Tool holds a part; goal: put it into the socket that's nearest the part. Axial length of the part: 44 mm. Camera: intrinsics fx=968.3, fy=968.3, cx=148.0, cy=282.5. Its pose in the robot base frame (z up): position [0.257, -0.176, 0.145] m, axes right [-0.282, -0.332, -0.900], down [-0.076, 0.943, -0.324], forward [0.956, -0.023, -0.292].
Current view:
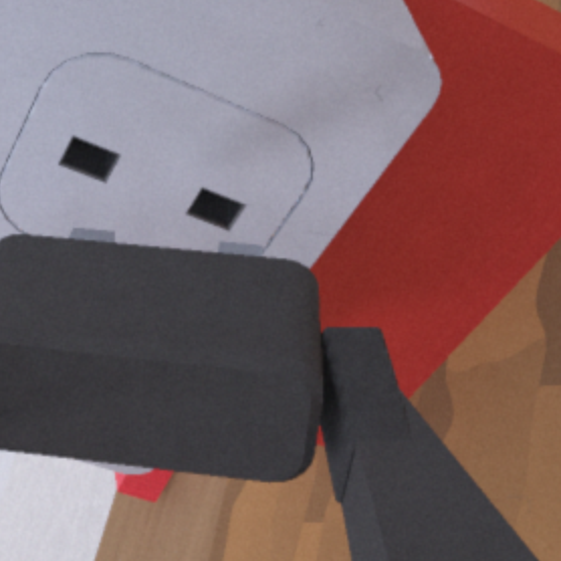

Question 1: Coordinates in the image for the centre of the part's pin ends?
[166, 247]

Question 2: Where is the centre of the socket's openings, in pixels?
[154, 185]

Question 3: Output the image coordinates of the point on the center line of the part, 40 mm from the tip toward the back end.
[123, 390]

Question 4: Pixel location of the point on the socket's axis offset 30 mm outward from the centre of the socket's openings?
[158, 313]

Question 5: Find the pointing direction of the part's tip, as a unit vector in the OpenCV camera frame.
[0.14, -0.44, 0.89]

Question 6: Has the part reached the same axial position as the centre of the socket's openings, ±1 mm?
No

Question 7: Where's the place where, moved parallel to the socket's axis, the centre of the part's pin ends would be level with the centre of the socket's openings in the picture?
[164, 204]

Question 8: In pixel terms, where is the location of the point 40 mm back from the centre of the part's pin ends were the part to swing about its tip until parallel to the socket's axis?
[176, 454]

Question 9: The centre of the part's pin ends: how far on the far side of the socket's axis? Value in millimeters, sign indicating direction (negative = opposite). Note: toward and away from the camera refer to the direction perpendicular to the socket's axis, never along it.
+3.8

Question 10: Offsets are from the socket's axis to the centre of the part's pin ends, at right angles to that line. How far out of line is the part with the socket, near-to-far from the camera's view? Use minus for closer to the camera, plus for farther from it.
+3.8 mm

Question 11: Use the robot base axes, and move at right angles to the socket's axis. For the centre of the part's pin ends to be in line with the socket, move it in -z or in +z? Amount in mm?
+z, 3.1 mm

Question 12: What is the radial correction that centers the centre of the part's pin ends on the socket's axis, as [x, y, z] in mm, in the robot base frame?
[-1.6, -2.1, 3.1]

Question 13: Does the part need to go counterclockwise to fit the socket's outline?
No

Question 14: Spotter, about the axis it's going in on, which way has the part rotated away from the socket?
Counterclockwise

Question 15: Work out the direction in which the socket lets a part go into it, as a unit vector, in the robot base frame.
[0.79, -0.62, 0.00]

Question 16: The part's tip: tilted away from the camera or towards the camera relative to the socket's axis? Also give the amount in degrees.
Away, 14.0°

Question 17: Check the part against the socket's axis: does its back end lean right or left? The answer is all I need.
Left

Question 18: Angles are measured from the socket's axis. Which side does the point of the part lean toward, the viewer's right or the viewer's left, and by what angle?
The viewer's right, 8.3°
